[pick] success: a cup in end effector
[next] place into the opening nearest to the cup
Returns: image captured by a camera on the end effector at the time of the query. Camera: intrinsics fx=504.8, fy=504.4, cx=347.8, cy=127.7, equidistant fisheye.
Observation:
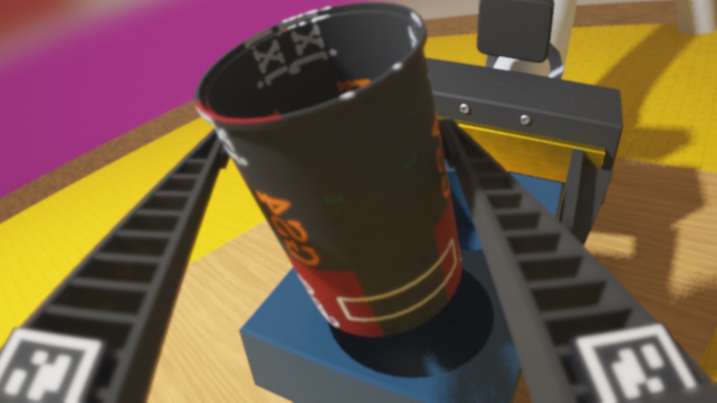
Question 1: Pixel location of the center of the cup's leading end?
(386,272)

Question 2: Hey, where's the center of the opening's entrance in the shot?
(411,309)

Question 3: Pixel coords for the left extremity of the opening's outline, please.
(328,305)

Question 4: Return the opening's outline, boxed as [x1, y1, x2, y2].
[327, 254, 493, 378]

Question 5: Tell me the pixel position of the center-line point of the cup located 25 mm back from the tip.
(366,219)

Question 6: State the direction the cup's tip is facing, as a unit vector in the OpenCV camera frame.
[0.28, 0.81, 0.52]

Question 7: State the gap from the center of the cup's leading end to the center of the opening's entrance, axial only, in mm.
9.8

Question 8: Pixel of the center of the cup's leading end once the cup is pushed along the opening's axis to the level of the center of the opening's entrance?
(385,293)

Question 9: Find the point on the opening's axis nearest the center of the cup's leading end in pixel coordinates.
(412,288)

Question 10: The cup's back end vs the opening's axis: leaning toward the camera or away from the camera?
Toward

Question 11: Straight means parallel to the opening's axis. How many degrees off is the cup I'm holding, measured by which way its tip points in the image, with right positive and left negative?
14°

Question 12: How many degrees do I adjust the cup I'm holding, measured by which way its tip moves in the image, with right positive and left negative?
-14°

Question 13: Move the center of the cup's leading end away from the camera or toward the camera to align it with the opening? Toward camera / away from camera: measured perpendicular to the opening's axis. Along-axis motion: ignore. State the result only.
Toward

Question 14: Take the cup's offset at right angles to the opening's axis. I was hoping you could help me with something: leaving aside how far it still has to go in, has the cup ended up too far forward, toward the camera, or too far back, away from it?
back
